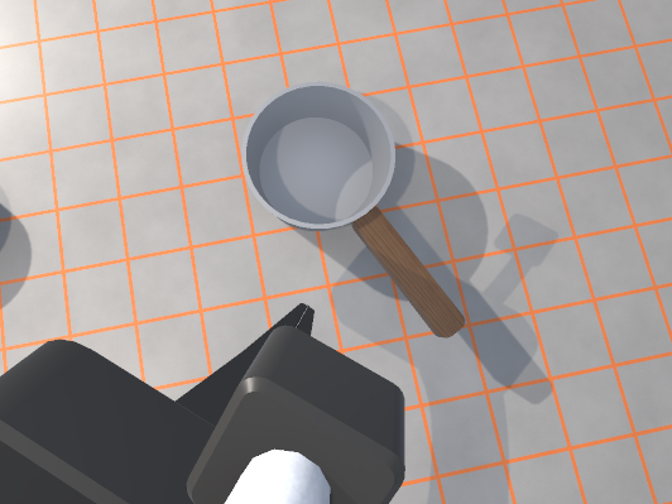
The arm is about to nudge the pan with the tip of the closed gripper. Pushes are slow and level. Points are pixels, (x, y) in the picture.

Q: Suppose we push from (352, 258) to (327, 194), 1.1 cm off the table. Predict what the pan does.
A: It slides along with almost no turn.
